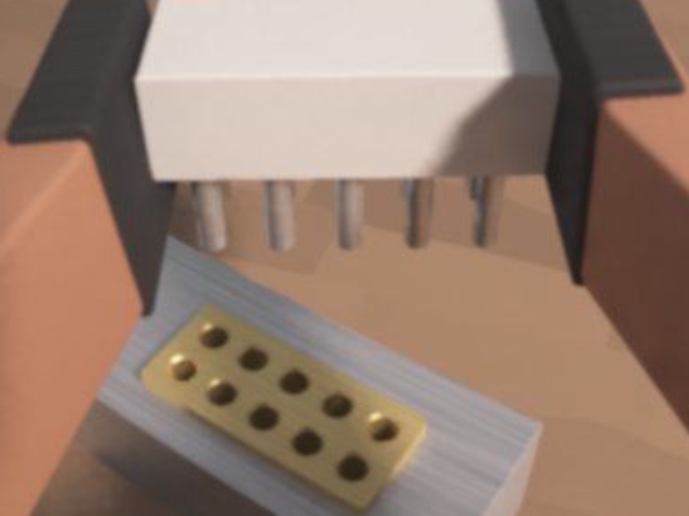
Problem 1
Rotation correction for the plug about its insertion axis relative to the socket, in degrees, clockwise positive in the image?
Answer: +34
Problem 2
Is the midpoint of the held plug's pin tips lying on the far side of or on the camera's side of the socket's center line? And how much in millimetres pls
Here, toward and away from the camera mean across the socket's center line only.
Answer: camera's side, 2 mm
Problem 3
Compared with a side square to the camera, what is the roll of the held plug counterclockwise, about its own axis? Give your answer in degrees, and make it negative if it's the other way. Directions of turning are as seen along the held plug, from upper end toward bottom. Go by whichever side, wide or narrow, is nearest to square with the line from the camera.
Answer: 1
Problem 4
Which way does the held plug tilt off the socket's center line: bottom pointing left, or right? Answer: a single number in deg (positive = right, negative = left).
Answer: 0
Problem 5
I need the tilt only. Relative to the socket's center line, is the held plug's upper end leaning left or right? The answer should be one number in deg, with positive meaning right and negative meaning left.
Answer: 0
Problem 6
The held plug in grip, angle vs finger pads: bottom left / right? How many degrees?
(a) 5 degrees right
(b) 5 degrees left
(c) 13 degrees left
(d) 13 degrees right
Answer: b
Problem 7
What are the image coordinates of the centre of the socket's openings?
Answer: x=279, y=398
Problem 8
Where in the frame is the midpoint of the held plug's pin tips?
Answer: x=348, y=216
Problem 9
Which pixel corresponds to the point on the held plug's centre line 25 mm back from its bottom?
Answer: x=347, y=44
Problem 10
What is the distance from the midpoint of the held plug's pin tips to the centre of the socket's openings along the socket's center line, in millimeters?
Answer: 40 mm
